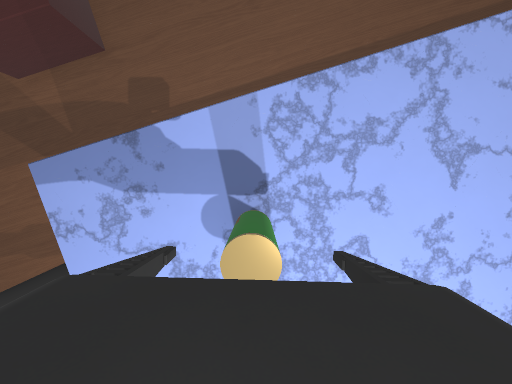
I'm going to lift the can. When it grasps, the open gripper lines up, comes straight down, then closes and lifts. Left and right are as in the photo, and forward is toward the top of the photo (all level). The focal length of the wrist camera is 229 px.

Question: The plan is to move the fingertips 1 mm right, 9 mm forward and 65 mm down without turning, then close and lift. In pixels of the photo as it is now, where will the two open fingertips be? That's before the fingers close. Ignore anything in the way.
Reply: [201, 218] and [311, 222]

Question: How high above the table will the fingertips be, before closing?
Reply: 111 mm

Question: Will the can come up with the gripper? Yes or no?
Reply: No
